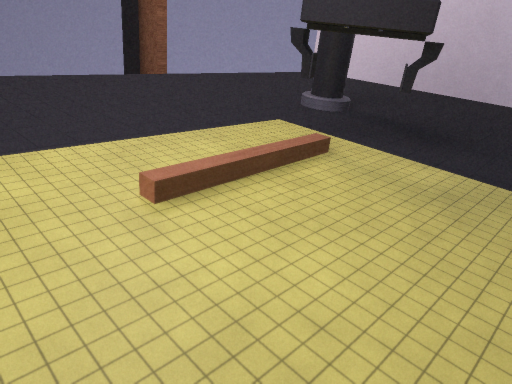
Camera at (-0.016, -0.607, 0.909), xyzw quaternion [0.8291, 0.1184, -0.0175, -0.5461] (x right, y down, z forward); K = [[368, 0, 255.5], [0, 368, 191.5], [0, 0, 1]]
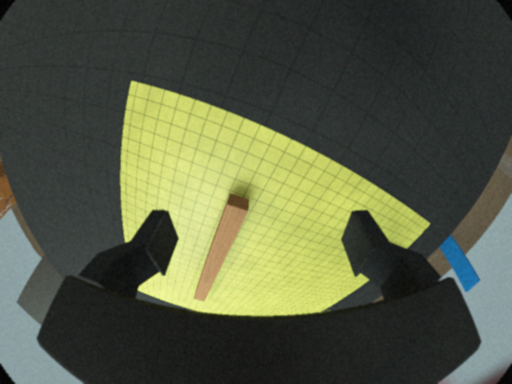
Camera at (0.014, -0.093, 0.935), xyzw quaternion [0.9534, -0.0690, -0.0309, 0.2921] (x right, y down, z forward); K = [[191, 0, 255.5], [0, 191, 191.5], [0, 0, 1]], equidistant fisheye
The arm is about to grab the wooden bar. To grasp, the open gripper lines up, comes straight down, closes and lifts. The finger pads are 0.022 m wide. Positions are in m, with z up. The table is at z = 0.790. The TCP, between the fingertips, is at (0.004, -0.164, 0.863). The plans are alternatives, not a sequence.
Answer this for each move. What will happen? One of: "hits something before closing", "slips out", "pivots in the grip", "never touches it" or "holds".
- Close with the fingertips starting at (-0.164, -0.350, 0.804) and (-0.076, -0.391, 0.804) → holds
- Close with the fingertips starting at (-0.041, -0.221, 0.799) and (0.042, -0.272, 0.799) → hits something before closing
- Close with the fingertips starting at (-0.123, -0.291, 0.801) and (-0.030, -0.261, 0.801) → holds
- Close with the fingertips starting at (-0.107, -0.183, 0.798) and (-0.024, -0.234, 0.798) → holds
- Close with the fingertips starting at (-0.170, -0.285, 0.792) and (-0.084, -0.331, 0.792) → holds
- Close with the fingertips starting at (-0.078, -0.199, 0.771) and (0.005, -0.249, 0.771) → hits something before closing
